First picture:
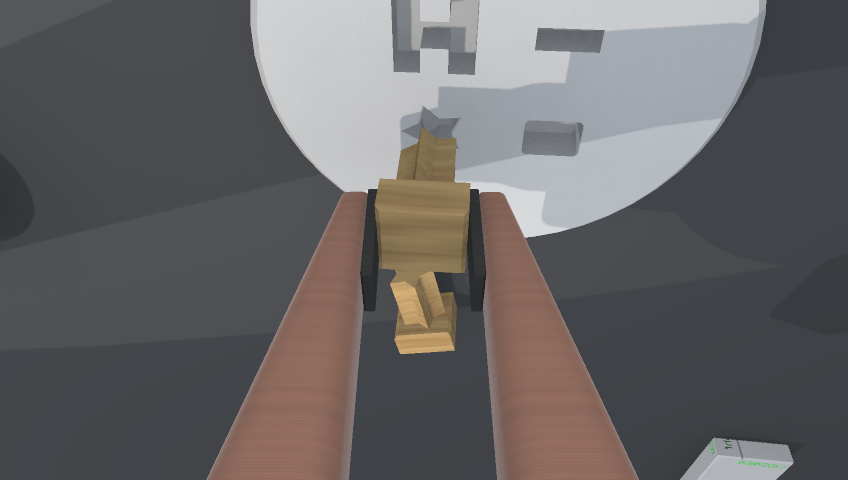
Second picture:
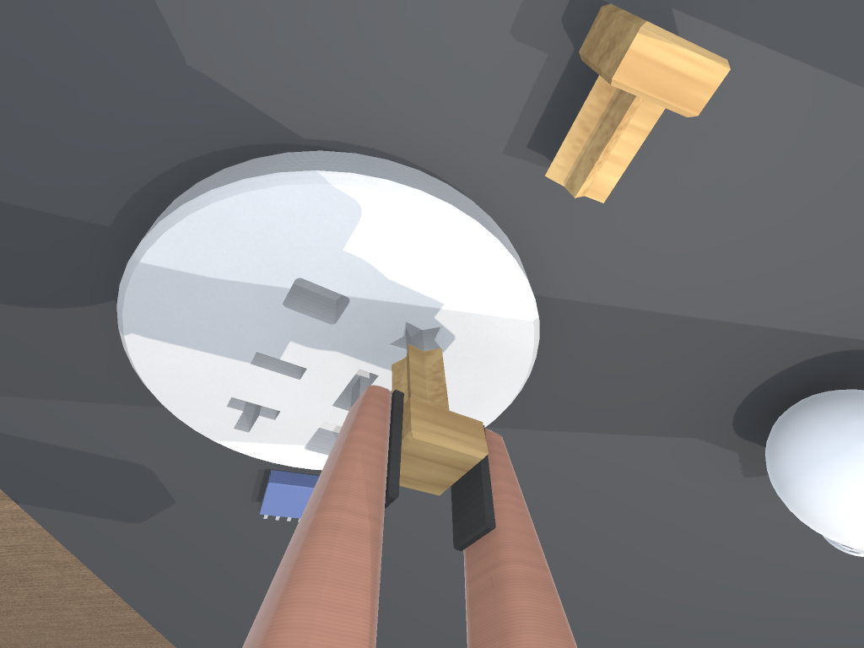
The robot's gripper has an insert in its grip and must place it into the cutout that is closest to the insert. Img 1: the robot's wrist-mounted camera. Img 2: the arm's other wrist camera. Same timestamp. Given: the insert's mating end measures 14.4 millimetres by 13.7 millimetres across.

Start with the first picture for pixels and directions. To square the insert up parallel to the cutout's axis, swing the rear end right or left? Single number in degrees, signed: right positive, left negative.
0.0

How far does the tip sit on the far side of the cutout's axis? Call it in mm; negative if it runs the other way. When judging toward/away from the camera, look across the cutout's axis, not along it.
0

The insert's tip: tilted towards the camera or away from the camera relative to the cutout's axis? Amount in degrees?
Towards, 0.1°
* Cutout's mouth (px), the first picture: (433, 133)
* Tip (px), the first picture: (431, 151)
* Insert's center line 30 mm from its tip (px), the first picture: (422, 237)
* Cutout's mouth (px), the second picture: (418, 342)
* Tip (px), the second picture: (419, 362)
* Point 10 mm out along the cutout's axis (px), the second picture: (420, 369)
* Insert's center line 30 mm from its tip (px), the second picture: (426, 461)
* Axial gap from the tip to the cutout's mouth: 7 mm
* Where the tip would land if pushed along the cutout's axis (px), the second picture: (418, 342)
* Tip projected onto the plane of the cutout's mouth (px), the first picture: (433, 133)

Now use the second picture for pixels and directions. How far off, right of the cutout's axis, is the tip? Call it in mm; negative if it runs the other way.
0
